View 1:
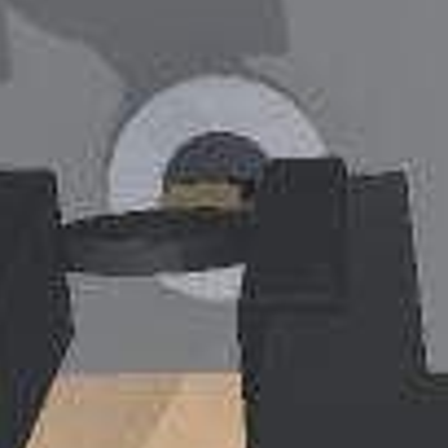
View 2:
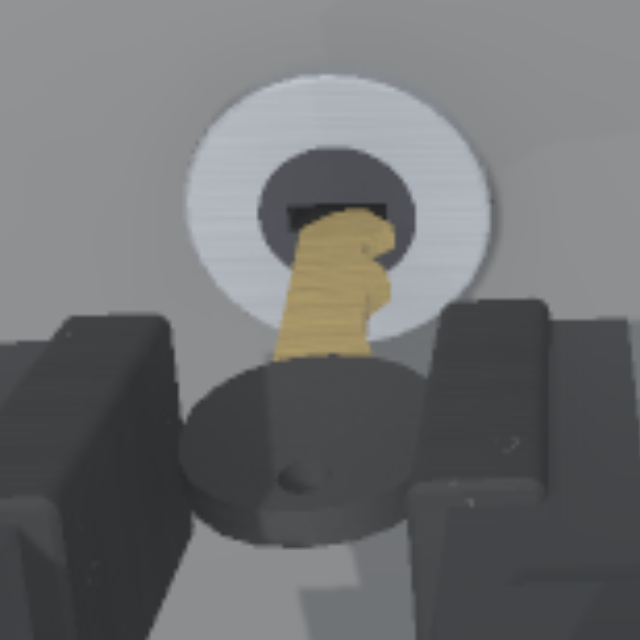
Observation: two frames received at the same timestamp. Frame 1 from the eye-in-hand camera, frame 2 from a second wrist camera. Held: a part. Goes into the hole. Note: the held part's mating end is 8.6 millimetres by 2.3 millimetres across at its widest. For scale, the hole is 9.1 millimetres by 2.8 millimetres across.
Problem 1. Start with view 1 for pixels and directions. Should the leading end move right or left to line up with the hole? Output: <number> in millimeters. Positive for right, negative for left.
1.5
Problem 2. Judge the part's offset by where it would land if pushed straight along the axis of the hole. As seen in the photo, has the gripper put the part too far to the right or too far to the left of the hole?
It has put it too far to the left.
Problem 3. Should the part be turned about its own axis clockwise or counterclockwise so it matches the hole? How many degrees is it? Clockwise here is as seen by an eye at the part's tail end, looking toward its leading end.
Clockwise, 1°
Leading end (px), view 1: (207, 192)
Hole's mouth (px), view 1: (220, 189)
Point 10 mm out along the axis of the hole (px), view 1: (211, 201)
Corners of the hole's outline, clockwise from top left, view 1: (183, 179), (256, 178), (257, 200), (183, 201)
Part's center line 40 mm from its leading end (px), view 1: (156, 248)
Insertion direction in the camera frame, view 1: [0.00, -0.11, 0.99]
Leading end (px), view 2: (352, 221)
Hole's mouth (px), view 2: (337, 217)
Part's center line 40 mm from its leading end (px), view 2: (308, 488)
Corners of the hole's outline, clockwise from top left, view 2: (286, 204), (385, 203), (387, 229), (289, 231)
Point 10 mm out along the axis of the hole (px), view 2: (326, 271)
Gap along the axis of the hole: 1.1 mm
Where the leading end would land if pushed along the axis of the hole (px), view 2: (353, 216)
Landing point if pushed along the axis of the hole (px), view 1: (208, 190)
